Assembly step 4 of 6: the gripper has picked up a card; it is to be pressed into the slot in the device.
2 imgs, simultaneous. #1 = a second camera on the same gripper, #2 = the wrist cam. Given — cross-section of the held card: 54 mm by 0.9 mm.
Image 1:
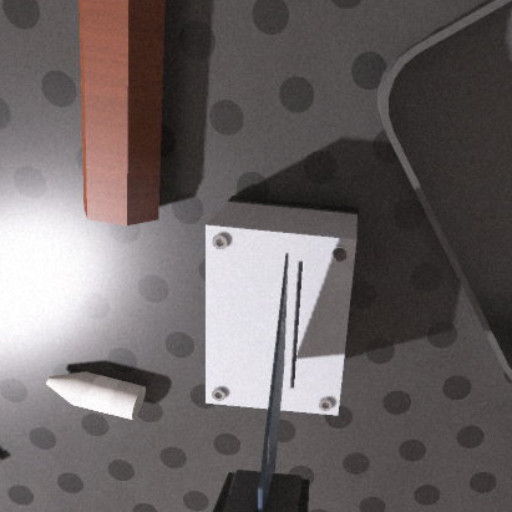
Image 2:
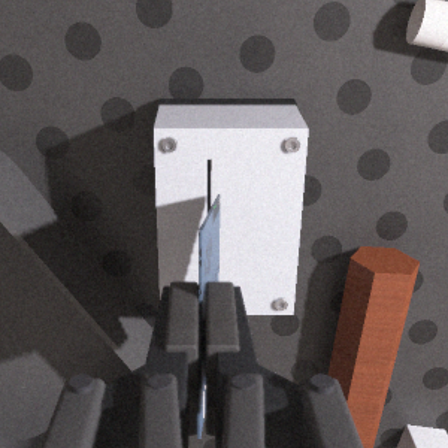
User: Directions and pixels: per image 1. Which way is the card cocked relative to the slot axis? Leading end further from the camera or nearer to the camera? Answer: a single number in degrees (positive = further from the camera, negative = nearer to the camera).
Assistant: -13
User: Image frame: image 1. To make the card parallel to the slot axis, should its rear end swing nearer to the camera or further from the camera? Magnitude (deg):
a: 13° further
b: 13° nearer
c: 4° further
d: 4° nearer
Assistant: b
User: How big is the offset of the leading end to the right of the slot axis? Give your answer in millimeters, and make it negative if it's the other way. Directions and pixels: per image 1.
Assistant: -5.4
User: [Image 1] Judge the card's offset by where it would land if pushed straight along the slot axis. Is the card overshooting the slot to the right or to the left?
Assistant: left
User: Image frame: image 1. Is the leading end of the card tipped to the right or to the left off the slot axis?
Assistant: left
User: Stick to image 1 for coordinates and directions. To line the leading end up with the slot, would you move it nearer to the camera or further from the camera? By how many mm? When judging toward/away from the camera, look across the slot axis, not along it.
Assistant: 9.5 mm further
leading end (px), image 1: [285, 314]
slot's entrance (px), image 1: [296, 327]
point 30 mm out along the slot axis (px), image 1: [286, 368]
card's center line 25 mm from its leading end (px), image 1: [280, 365]
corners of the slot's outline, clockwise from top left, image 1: [299, 263], [302, 264], [294, 386], [291, 385]
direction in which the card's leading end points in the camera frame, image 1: [-0.03, -0.59, 0.81]
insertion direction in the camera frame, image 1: [0.02, -0.36, 0.93]
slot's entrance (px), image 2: [208, 229]
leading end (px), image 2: [218, 266]
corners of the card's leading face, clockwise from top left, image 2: [217, 197], [220, 197], [218, 332], [215, 332]
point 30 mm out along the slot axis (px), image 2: [209, 264]
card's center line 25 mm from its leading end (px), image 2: [214, 282]
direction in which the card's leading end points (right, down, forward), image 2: [0.08, -0.26, 0.96]
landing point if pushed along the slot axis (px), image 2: [217, 254]
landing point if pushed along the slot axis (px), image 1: [288, 302]
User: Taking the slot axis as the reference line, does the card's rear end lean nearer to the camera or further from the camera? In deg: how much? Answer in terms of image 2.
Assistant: 15° nearer
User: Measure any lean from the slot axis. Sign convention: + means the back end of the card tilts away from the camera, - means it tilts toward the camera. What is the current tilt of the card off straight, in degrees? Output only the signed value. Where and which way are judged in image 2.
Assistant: -15
